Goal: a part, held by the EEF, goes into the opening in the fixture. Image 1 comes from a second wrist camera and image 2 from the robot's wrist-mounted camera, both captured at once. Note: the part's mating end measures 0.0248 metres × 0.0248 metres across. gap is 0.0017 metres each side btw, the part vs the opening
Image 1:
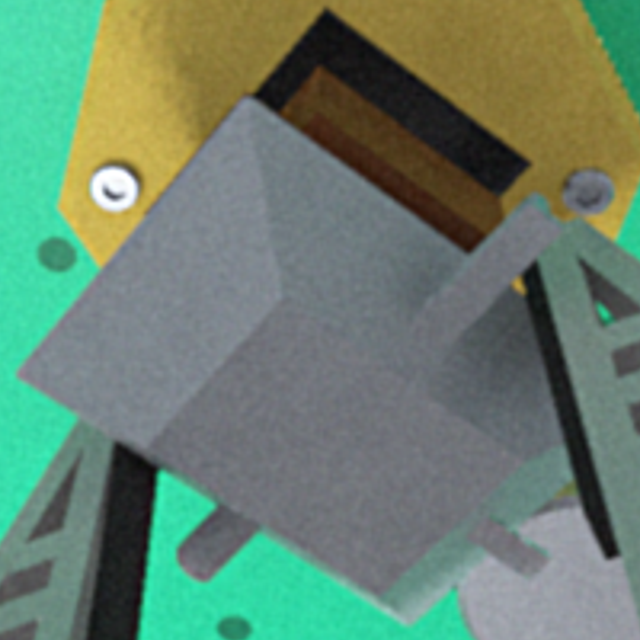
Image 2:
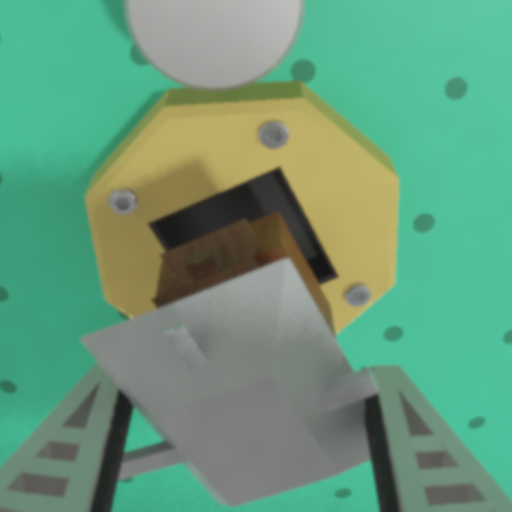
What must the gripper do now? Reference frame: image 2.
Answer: It's lined up and straight, so guide it straight in.
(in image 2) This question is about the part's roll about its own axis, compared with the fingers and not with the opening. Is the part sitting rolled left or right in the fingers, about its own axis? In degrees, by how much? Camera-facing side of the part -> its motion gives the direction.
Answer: 27° left
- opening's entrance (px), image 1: (347, 181)
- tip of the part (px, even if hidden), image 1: (339, 210)
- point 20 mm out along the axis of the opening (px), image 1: (346, 266)
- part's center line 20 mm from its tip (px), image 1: (337, 304)
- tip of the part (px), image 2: (247, 280)
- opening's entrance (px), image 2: (245, 252)
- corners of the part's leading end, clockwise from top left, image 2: (166, 257), (276, 211), (326, 300), (222, 340)
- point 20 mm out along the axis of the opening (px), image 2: (245, 311)
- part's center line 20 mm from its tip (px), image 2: (248, 345)
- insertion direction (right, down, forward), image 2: [-0.01, -0.34, 0.94]
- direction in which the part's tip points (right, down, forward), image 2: [-0.01, -0.34, 0.94]
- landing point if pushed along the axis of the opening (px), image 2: (247, 255)
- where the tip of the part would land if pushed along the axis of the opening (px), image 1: (339, 176)
